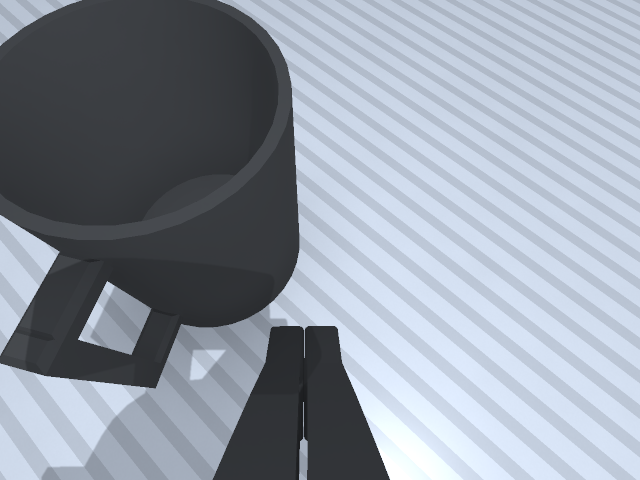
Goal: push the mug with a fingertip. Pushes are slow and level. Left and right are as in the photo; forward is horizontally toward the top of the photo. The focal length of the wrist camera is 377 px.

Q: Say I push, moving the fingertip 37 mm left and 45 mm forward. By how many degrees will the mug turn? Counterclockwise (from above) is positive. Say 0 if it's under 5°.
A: 0

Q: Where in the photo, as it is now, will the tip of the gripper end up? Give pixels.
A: (191, 207)

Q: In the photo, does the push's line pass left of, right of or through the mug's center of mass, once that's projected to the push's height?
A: Through it
